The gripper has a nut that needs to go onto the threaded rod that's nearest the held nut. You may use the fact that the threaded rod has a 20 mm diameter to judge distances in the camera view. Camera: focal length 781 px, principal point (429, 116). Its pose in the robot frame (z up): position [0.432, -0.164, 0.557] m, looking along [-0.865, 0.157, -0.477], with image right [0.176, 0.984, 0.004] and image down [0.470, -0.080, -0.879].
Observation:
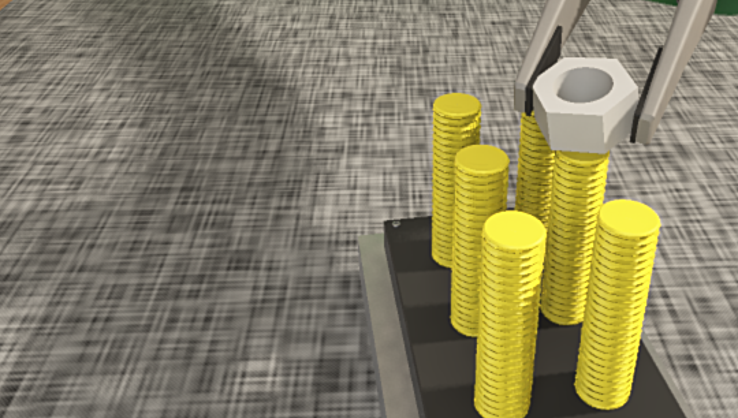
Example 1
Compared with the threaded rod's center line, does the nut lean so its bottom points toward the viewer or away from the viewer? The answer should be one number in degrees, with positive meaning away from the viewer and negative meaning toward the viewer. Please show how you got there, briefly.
Bottom at (585, 122)
10 mm back along its center line: (584, 100)
If it were straight, that would be at (588, 97)
The difference has a component of 2.5 px toward the viewer
At about 1.28 px/mm, that's 2.5 / 1.28 = 2.0 mm
Its back end leans asin(2.0 / 10) = 12° that way, so its bottom points away from the viewer
Answer: +12
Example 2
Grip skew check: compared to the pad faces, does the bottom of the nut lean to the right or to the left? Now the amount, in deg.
right, 9°
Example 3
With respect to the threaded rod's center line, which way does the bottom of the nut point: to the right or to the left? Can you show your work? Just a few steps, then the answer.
Bottom at (585, 122)
10 mm back along its center line: (584, 100)
If it were straight, that would be at (588, 97)
The difference has a component of 4.3 px to the left
At about 2.91 px/mm, that's 4.3 / 2.91 = 1.5 mm
Its back end leans asin(1.5 / 10) = 9° that way, so its bottom points to the right
Answer: right
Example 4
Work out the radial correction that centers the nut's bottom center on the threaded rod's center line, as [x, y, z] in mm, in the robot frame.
[-0.2, -0.1, 0.0]
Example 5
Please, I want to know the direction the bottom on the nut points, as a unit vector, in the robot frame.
[-0.12, 0.21, -0.97]
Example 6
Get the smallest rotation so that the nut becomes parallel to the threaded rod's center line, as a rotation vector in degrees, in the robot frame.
[-12, -7, 0]
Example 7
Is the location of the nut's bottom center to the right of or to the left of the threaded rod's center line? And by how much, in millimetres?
right, 0.2 mm
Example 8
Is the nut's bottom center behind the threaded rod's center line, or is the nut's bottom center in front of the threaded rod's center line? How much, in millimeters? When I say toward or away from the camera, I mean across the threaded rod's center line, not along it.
in front, 0.2 mm
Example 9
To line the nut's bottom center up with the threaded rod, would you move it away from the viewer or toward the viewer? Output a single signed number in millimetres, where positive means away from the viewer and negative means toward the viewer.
+0.2
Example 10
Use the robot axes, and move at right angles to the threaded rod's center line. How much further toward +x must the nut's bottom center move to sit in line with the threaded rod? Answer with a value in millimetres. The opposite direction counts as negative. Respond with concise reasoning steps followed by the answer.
Move to the right ≈ -0.2 mm, along [0.39, 0.92, 0.00]
Move away from the viewer ≈ 0.2 mm, along [-0.92, 0.39, 0.00]
x: -0.2 × 0.39 + 0.2 × -0.92 = -0.3 mm
Answer: -0.3
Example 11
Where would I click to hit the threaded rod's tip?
(582, 148)
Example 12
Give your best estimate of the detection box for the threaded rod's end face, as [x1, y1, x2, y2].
[557, 135, 607, 161]
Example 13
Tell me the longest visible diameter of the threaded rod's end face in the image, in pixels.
51 px
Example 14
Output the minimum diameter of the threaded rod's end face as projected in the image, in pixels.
25 px
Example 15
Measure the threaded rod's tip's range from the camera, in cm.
28.9 cm
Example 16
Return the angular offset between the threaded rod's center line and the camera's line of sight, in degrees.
60°
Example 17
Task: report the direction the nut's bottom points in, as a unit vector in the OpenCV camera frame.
[0.19, 0.78, 0.60]
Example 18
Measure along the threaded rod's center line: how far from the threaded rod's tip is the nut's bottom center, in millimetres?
10.7 mm
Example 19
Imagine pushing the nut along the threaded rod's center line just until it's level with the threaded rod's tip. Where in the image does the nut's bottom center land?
(582, 148)
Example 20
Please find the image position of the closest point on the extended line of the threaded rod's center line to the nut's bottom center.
(585, 122)
